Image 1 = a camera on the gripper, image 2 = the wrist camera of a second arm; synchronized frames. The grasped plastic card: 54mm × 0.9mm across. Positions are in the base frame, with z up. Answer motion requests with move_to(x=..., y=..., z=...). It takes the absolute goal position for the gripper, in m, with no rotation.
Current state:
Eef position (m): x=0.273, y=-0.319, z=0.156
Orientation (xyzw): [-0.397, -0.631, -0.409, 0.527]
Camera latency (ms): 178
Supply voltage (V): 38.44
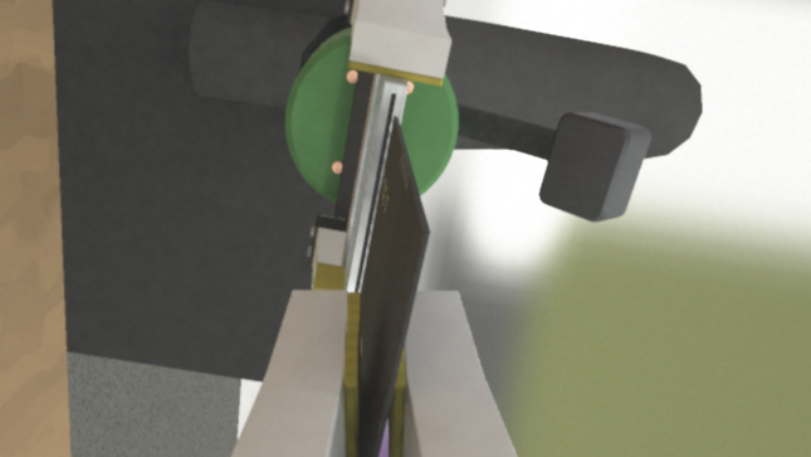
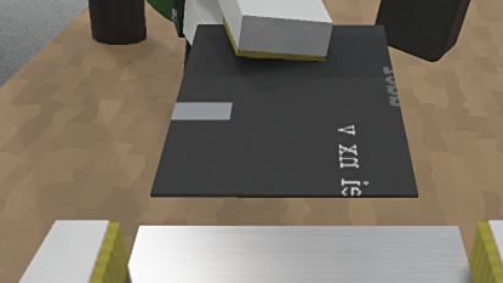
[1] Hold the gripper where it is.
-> move_to(x=0.273, y=-0.319, z=0.156)
